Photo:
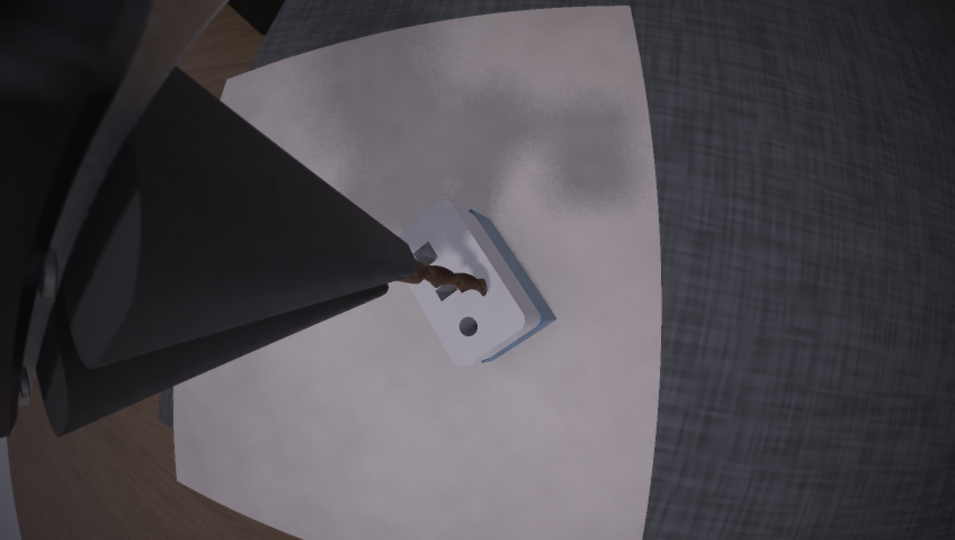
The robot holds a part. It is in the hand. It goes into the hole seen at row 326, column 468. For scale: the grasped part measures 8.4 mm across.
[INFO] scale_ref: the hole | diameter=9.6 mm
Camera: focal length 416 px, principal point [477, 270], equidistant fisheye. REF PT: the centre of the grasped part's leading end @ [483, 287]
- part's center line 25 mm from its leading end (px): [457, 281]
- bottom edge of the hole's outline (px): [468, 336]
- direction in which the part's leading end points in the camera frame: [0.43, 0.13, 0.89]
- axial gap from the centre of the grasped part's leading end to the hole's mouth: 0.0076 m
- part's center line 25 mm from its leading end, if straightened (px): [460, 284]
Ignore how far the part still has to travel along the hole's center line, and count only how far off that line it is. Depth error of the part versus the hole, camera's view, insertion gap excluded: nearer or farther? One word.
nearer
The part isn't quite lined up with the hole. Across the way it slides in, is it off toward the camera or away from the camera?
toward
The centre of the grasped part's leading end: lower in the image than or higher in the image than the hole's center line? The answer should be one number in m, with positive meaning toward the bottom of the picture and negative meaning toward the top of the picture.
-0.0182
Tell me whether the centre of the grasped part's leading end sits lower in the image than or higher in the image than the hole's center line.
higher
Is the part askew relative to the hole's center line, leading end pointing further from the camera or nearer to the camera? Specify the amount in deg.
4° nearer
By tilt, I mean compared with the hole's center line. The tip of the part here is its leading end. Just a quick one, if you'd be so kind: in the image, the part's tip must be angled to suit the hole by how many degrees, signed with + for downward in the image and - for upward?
-3°
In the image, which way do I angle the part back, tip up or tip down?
Tip up
